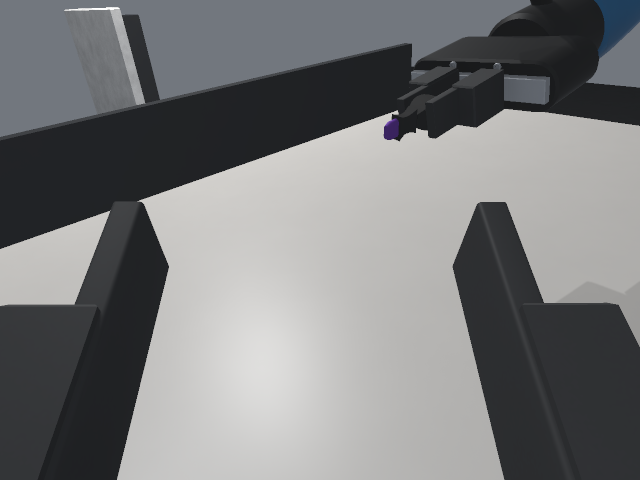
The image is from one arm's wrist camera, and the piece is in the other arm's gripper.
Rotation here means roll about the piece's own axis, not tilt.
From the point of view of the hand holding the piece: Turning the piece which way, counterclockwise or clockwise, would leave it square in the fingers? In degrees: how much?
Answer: 10° clockwise

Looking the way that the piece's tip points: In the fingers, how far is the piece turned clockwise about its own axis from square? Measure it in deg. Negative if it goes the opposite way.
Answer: -10
